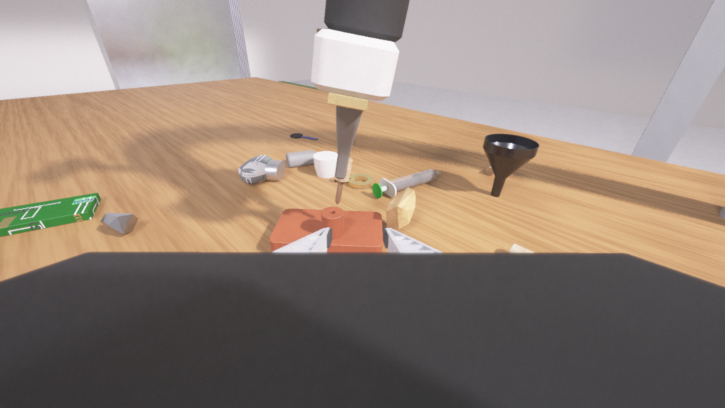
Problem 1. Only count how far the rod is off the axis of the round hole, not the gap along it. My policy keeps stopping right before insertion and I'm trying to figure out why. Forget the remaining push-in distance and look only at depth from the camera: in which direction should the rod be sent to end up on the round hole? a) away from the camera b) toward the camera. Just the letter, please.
b

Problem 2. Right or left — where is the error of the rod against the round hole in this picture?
Right

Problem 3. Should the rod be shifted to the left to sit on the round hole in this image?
Yes

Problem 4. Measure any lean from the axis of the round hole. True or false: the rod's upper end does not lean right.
false

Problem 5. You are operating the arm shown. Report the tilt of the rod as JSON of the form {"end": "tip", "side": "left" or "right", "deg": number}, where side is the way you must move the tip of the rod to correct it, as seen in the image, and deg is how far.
{"end": "tip", "side": "right", "deg": 10}
